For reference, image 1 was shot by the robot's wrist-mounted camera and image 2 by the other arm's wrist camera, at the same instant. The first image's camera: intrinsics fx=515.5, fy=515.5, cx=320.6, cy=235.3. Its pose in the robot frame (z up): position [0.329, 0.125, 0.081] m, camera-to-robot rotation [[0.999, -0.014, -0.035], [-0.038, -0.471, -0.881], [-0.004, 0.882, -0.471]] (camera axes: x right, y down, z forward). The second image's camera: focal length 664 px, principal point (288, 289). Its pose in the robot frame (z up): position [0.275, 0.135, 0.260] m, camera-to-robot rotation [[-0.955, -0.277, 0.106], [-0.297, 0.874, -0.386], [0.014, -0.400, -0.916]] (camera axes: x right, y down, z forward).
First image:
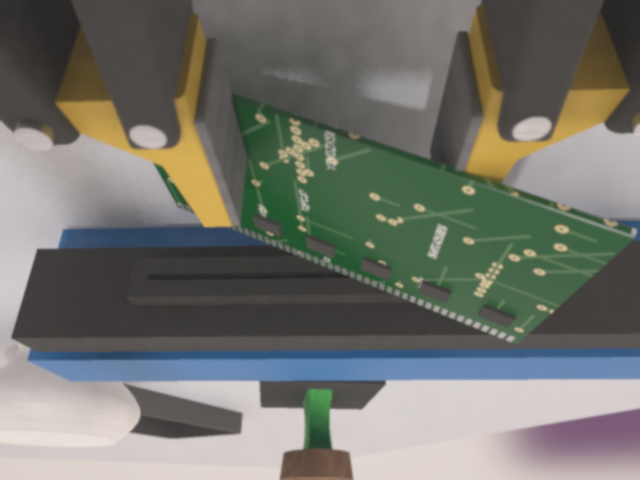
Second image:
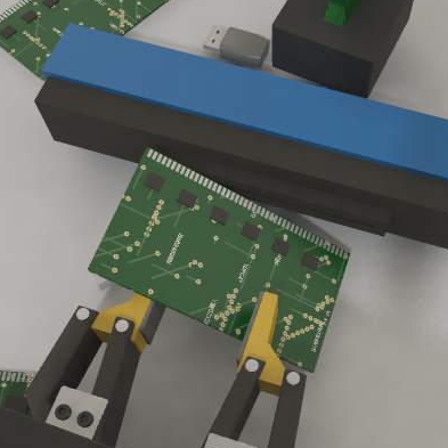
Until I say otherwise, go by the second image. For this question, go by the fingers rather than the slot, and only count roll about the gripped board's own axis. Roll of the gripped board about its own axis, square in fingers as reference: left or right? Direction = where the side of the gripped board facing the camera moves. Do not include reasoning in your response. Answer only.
Right
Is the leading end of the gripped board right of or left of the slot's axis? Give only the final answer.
Left
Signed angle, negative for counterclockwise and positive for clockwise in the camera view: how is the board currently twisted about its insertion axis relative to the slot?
24°
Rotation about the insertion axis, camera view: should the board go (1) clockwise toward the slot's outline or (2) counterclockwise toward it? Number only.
2
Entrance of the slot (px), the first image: (324, 274)
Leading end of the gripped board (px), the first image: (335, 268)
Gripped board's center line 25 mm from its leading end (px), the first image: (333, 221)
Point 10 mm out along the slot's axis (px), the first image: (322, 258)
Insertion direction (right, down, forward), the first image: [0.04, 0.47, 0.88]
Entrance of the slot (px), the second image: (263, 196)
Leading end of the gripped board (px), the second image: (253, 202)
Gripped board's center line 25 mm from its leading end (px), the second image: (233, 254)
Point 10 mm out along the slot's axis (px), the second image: (255, 216)
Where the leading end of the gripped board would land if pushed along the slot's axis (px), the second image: (256, 194)
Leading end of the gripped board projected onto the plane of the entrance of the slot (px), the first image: (335, 274)
